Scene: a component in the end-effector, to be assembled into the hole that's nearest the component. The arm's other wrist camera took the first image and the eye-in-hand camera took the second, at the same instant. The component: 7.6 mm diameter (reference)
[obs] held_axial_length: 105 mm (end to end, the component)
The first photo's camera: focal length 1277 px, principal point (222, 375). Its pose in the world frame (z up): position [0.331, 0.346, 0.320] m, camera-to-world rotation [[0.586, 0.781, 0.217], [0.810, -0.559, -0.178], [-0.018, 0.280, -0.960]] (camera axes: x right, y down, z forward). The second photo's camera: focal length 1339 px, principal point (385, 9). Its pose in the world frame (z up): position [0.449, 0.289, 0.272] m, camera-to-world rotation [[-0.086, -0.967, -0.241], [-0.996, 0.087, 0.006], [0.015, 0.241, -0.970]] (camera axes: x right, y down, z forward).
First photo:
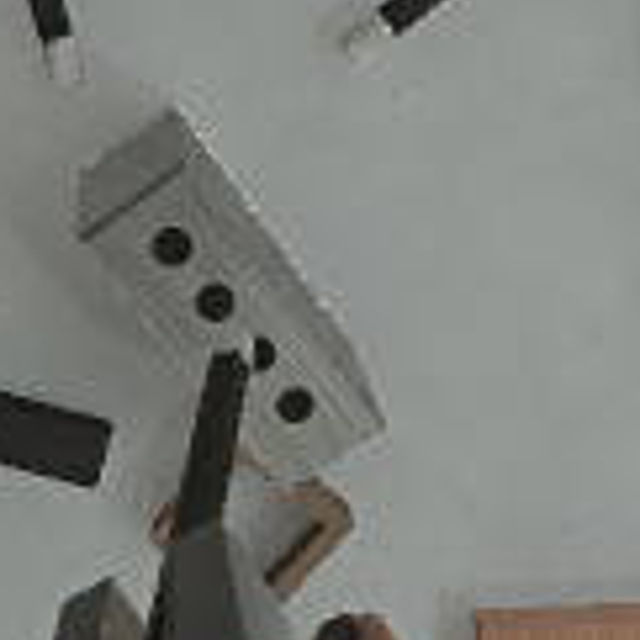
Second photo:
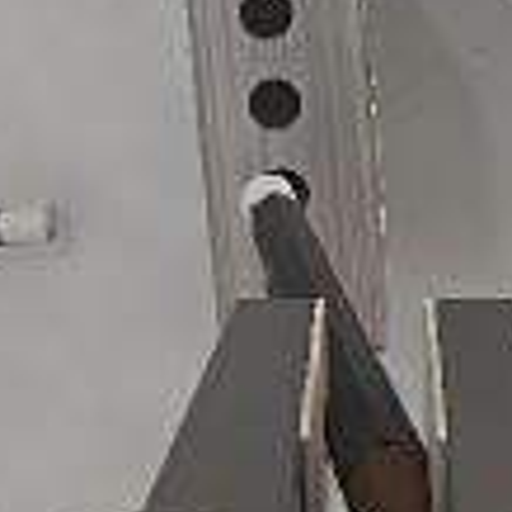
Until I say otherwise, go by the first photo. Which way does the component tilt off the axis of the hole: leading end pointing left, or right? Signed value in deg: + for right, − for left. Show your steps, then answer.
Leading end at (234, 340)
50 mm back along its center line: (203, 489)
If it were straight, that would be at (264, 469)
The difference has a component of 63.7 px left
At about 6.7 px/mm, that's 63.7 / 6.7 = 9.5 mm
Its back end leans asin(9.5 / 50) = 11° that way, so its leading end points right
Answer: 11
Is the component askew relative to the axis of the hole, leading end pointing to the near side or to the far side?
near side
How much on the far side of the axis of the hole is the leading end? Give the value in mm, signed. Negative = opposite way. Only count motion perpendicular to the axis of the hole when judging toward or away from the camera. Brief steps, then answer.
The first photo: leading end at (234, 340), hole at (215, 302)
The second photo: leading end at (267, 199), hole at (283, 195)
Let g be the gap along the axis, d the offset away from the first photo's camera, and s the offset to the right in the first photo
s ≈ 1.9 mm
In the first photo it looks 7.6 mm out along the axis: 0.36 g + 0.93 d - 0.01 s = 7.6
In the second photo it looks 1.3 mm out along the axis: 0.22 g - 0.98 d + 0.02 s = 1.3
Solving: g = 15.5 mm, d = 2.2 mm
Answer: 2.2
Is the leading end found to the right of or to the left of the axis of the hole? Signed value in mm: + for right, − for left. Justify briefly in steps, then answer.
Leading end at (234, 340), hole at (215, 302)
Gap along the axis ≈ 15.3 mm
Pushed straight in, it lands at (227, 310)
Its miss has a component of 10.0 px right
Scale that way ≈ 5.13 px/mm
Offset = 10.0 / 5.13 = 1.9 mm
Answer: 1.9
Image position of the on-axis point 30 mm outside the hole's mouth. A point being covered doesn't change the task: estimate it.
(228, 364)
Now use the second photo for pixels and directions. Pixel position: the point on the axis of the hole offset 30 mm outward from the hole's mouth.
(266, 243)
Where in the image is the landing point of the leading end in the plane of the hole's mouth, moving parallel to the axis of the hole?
(275, 177)
